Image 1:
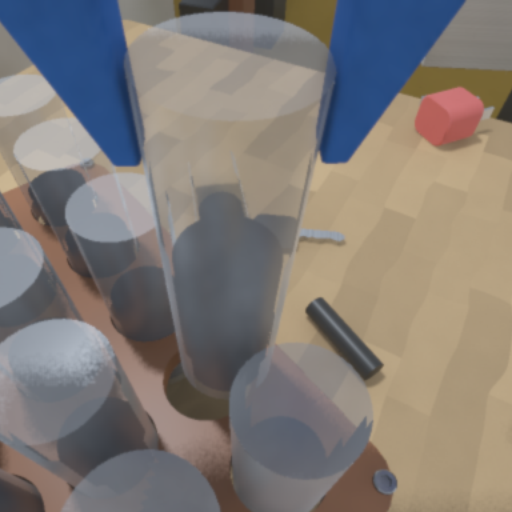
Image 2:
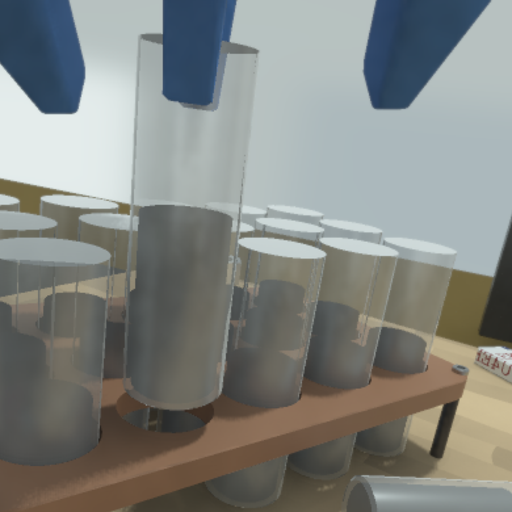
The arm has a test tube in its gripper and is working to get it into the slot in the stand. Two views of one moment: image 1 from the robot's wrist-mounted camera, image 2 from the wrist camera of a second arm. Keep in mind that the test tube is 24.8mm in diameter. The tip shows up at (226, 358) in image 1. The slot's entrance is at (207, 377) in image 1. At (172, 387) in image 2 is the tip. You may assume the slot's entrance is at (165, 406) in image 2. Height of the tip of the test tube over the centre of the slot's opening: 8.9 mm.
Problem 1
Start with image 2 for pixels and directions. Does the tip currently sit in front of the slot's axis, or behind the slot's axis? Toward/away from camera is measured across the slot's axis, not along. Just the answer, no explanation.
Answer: In front

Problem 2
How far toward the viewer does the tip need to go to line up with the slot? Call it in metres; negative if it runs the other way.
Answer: -0.0060

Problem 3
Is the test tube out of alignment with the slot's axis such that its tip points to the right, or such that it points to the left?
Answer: Right

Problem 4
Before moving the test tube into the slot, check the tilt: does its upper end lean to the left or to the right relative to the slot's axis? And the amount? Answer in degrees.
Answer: 2° left

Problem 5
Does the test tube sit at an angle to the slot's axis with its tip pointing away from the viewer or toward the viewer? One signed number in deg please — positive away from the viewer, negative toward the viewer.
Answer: 2

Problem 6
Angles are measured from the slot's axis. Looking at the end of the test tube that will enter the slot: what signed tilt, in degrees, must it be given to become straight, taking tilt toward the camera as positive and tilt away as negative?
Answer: 2°

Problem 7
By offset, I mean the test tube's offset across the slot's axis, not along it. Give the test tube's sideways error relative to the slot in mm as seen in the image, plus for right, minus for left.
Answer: +1.3 mm

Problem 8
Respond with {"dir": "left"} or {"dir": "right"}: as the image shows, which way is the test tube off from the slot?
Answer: {"dir": "right"}
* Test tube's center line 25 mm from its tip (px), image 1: (227, 309)
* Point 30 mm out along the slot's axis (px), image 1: (198, 322)
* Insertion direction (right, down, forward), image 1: [0.00, 0.56, 0.83]
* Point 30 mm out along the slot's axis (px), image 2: (177, 300)
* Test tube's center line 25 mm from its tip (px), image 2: (180, 293)
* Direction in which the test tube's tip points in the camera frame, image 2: [-0.11, 0.93, 0.34]
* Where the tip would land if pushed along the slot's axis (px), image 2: (169, 418)
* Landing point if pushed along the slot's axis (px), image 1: (227, 372)

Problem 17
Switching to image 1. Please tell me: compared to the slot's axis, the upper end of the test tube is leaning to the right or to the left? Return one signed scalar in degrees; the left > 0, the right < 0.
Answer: -2
